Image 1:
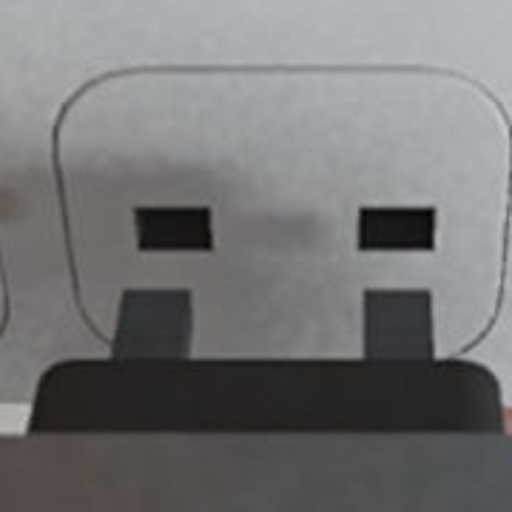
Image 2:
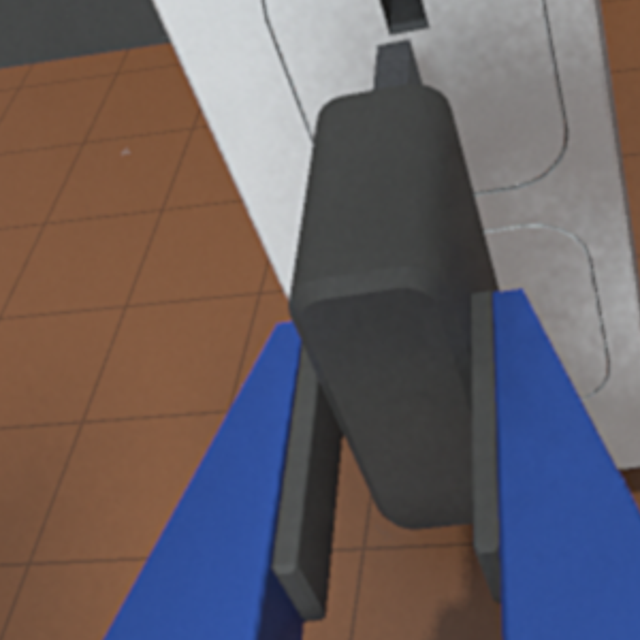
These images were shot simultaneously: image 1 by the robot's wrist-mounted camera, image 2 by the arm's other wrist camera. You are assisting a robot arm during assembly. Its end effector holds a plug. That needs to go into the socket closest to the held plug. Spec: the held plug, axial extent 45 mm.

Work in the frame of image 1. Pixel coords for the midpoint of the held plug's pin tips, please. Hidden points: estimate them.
[277, 302]
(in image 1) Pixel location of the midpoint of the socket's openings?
[284, 229]
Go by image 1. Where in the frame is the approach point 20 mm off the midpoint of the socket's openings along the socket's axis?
[276, 358]
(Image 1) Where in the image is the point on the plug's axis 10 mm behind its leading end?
[273, 371]
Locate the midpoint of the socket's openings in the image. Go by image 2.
[422, 77]
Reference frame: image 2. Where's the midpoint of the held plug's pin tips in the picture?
[421, 133]
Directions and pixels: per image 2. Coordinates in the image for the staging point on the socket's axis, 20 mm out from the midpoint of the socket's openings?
[419, 174]
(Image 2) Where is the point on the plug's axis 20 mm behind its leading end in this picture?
[416, 243]
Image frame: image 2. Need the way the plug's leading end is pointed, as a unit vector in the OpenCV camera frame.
[0.02, -0.68, 0.73]
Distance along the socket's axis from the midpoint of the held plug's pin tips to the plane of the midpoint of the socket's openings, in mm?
11.9 mm
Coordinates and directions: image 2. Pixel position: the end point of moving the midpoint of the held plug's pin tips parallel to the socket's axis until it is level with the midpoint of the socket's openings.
[422, 78]
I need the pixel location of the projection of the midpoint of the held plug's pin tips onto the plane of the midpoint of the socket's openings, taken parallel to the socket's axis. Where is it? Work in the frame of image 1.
[282, 229]
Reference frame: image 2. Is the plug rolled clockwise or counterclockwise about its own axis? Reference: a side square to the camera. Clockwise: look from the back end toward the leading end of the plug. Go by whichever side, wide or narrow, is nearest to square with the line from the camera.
counterclockwise
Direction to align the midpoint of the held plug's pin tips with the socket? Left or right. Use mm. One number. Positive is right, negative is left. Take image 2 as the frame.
-0.1
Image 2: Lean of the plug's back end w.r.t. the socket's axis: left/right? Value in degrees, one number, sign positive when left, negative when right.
0
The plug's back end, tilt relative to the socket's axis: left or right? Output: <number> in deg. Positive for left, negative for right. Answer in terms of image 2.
0
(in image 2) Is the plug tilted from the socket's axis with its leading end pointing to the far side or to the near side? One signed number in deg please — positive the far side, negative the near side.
0
